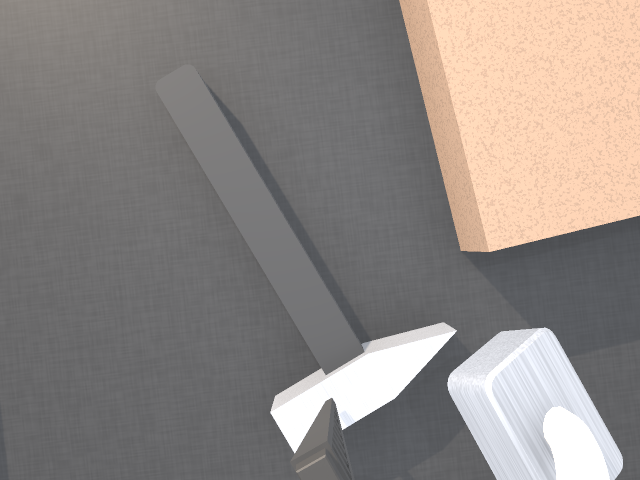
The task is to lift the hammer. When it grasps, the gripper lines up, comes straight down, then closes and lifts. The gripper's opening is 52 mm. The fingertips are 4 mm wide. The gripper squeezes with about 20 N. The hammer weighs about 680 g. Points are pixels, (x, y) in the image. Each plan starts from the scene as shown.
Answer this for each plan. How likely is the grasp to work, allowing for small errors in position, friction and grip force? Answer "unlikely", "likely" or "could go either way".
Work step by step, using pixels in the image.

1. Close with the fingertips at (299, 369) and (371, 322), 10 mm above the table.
Way in: clear.
The fingers overlap it by 12 mm from their tips.
Width at the pads: 26 mm
Once gripped, the pads press on it head-on.
Weight: about 680 g
Center of mass: (342, 367), 13 mm horizontally from the middle of where it's gripped
The pads can hold that.
Answer: likely

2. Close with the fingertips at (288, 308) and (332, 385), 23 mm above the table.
Way in: a finger hits the hammer at (339, 393).
Answer: unlikely

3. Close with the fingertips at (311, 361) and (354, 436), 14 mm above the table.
Way in: clear.
The fingers overlap it by 15 mm from their tips.
Width at the pads: 29 mm
Once gripped, the pads press on it head-on.
Weight: about 680 g
Center of mass: (342, 367), 20 mm horizontally from the middle of where it's gripped
The pads can hold that.
Answer: likely
